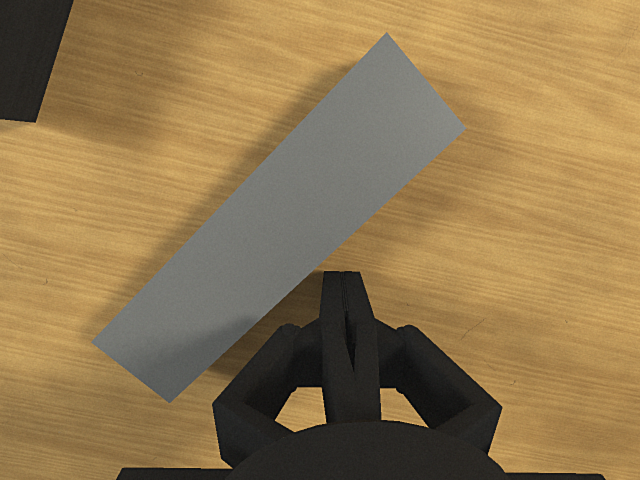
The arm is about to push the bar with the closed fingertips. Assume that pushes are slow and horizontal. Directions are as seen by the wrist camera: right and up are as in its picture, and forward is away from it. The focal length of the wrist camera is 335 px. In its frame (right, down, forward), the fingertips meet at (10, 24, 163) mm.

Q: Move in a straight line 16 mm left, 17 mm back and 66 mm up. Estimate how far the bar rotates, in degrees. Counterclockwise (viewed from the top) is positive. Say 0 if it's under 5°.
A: 29
